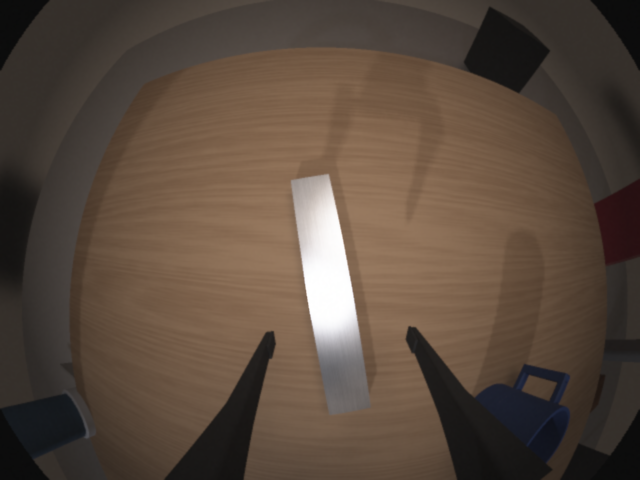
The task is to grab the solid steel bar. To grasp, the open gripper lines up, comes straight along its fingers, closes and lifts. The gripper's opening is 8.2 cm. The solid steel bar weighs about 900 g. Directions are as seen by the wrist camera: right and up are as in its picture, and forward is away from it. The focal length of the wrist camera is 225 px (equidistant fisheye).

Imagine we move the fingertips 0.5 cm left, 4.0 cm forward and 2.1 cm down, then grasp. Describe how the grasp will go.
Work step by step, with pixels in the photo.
Open fingertips: (279, 339) and (381, 337)
Their height above the table: 1.0 cm
Way in: clear.
The fingers overlap it by 1.1 cm from their tips.
Width at the pads: 3.5 cm
Once gripped, the pads press on it about 5° from head-on.
Weight: about 900 g
Center of mass: (329, 294)
That's more twist than the pads can resist.
Answer: It swings in the fingers, since they grip too far from its center of mass.
